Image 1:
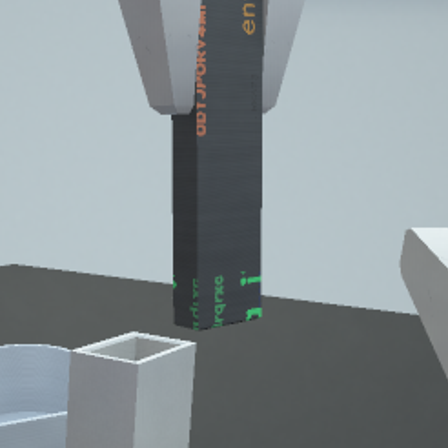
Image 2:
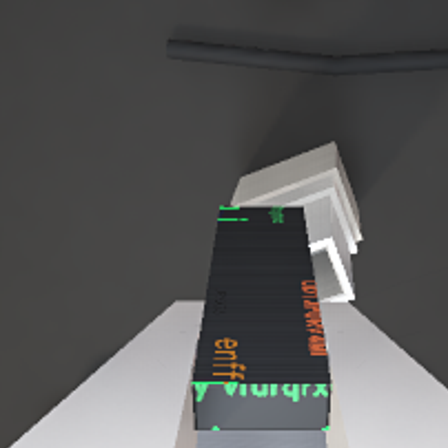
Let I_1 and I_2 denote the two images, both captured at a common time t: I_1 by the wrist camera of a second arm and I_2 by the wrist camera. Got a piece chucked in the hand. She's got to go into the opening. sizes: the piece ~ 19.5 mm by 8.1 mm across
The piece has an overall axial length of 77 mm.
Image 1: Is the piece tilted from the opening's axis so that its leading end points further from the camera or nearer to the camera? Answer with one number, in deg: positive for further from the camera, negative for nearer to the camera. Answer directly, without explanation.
2
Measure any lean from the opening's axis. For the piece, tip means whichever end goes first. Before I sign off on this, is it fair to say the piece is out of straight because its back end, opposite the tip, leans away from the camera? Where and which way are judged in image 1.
No
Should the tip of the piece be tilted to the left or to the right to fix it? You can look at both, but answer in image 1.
The tip should be tilted to the left.
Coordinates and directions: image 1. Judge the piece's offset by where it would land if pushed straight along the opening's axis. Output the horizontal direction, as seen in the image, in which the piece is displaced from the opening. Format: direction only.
right
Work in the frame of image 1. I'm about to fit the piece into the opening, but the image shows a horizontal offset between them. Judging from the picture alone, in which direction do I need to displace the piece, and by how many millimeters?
Left, 18.8 mm.
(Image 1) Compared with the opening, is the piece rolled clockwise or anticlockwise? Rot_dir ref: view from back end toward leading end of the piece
clockwise
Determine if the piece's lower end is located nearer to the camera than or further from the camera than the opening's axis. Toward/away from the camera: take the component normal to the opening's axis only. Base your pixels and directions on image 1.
nearer
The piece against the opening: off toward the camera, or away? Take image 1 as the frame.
toward the camera
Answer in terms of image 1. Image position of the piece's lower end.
(217, 322)
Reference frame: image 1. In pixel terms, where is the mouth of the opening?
(135, 346)
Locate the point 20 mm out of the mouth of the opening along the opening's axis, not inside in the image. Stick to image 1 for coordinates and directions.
(140, 265)
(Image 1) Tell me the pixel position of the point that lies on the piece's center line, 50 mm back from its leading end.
(217, 97)
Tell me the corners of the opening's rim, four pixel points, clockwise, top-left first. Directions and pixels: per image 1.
(83, 350), (136, 334), (183, 342), (134, 360)
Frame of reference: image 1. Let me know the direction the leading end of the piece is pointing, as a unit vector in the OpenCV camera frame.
[0.02, 0.99, 0.16]
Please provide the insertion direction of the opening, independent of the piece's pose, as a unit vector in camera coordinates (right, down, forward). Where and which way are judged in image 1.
[-0.06, 0.99, 0.13]
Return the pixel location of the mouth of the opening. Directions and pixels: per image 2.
(289, 286)
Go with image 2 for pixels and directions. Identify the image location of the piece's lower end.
(261, 222)
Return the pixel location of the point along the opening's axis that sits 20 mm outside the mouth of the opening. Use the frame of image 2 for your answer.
(286, 320)
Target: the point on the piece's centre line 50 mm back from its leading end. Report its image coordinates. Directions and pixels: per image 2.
(261, 321)
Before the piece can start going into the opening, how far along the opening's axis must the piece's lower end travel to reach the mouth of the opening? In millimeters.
9.6 mm
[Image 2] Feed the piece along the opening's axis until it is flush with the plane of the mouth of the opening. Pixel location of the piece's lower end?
(264, 209)
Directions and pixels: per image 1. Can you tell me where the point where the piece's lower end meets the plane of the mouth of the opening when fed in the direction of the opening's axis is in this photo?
(214, 363)
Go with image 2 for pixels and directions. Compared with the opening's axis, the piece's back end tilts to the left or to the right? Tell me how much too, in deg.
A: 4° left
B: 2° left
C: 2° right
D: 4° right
D
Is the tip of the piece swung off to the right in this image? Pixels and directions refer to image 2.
No.
